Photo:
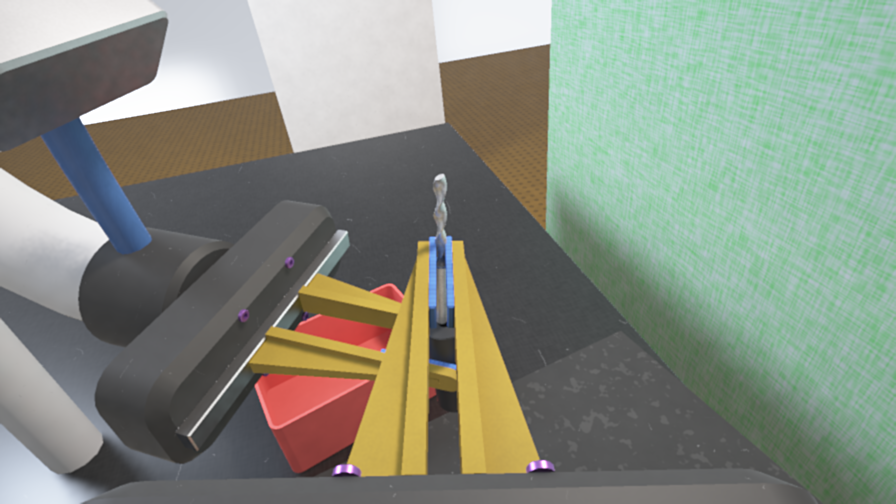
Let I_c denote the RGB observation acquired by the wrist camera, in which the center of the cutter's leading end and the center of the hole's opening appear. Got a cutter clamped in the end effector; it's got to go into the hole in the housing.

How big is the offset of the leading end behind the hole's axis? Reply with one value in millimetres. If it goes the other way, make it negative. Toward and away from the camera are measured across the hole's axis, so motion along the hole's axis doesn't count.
0

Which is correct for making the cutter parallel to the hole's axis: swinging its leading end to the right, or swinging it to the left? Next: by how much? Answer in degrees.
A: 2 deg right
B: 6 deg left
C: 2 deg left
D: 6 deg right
D

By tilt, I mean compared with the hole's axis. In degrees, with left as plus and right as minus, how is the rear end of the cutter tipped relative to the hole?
-6°

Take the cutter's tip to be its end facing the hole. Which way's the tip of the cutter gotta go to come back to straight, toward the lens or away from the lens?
Toward
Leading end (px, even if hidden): (441, 320)
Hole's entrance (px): (444, 322)
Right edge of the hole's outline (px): (451, 321)
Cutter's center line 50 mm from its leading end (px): (440, 210)
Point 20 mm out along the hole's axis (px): (438, 282)
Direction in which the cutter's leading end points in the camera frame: [0.00, 0.78, 0.62]
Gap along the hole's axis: 2 mm
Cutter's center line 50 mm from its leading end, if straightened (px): (423, 208)
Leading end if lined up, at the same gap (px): (444, 319)
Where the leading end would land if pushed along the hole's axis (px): (442, 323)
